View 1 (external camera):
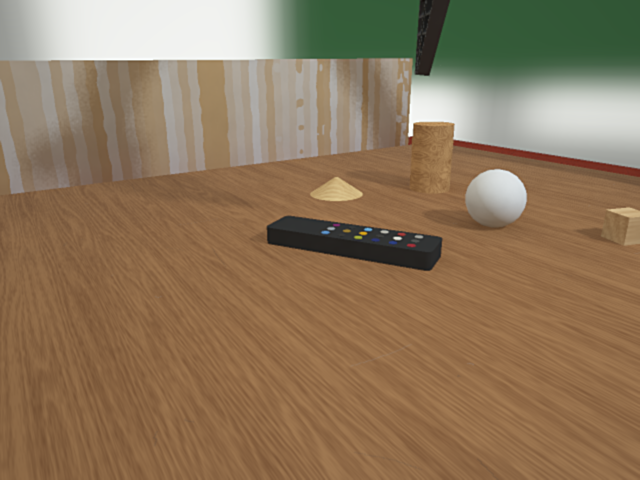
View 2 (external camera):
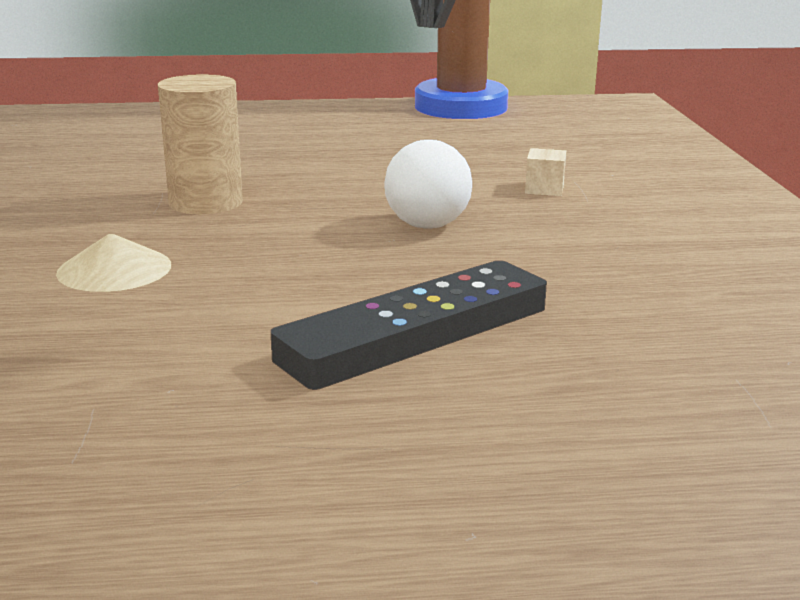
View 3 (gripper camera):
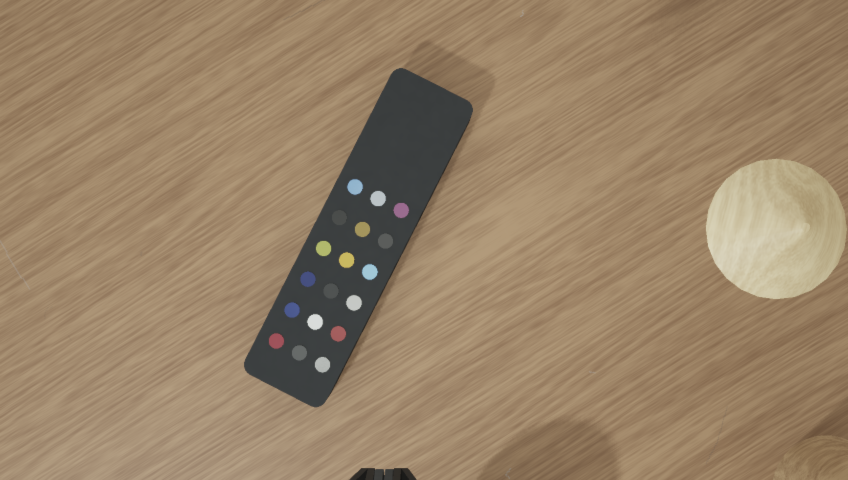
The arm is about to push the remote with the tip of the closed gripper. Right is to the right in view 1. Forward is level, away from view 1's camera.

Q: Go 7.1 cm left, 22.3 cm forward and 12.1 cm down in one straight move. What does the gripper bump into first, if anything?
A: Nothing
